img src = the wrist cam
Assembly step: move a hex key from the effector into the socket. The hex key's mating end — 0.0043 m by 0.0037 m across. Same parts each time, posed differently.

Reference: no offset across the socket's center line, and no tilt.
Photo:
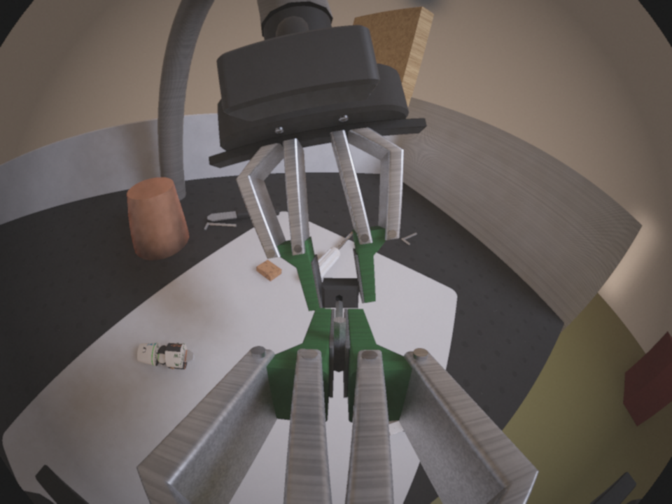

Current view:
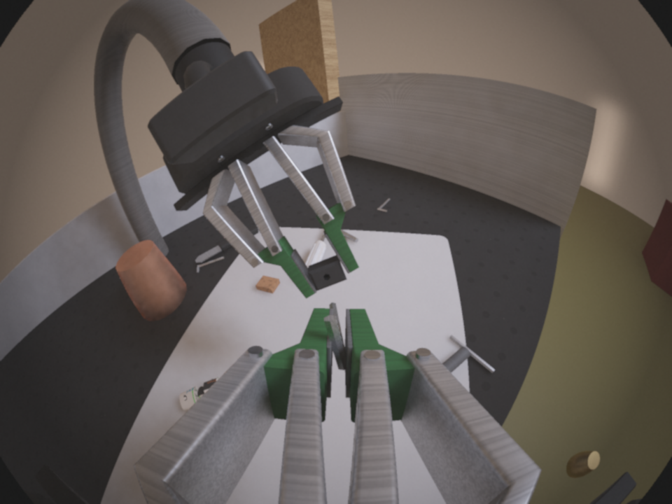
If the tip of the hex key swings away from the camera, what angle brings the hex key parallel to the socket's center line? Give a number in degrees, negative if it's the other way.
-3
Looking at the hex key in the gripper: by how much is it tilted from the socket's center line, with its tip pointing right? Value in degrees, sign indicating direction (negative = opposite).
1
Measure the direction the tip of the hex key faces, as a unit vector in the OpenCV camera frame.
[-0.07, -0.18, 0.98]
